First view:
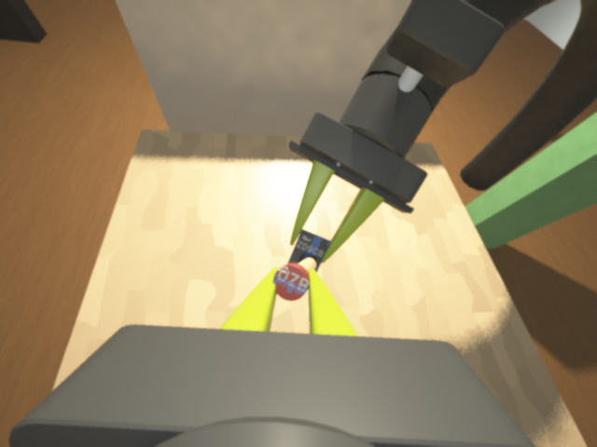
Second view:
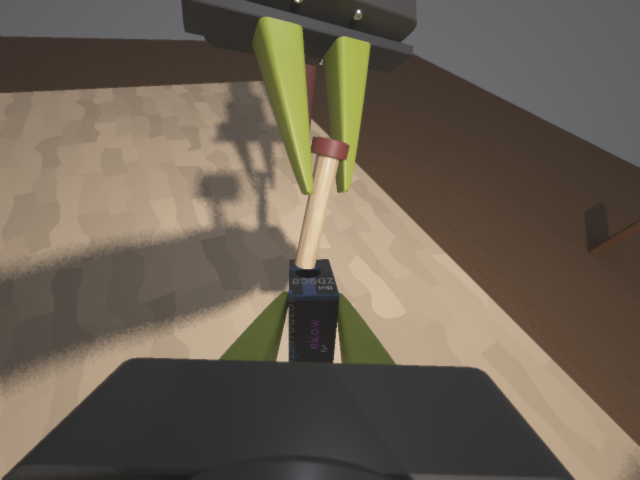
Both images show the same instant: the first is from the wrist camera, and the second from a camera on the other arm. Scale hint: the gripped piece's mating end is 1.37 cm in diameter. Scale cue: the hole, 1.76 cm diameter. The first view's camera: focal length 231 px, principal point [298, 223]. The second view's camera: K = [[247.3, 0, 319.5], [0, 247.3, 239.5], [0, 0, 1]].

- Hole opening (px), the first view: [307, 262]
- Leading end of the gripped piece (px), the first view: [309, 265]
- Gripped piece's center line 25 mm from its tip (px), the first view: [304, 269]
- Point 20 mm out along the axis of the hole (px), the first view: [308, 265]
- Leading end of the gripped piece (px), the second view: [304, 264]
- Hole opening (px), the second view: [307, 271]
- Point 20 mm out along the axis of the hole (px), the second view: [308, 244]
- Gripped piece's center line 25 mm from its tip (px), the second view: [312, 229]
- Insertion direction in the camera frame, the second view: [-0.05, 0.92, 0.38]
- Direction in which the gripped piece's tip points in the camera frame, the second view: [-0.21, 0.93, 0.30]
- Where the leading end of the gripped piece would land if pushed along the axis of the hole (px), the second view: [304, 269]
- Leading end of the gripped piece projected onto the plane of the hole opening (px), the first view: [308, 264]

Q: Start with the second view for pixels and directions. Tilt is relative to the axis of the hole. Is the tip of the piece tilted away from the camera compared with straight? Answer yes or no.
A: no

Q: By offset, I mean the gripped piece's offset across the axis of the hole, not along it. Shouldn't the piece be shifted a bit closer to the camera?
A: Yes

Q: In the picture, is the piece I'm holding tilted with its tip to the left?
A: Yes

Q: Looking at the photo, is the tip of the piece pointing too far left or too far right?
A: It's pointing too far left.
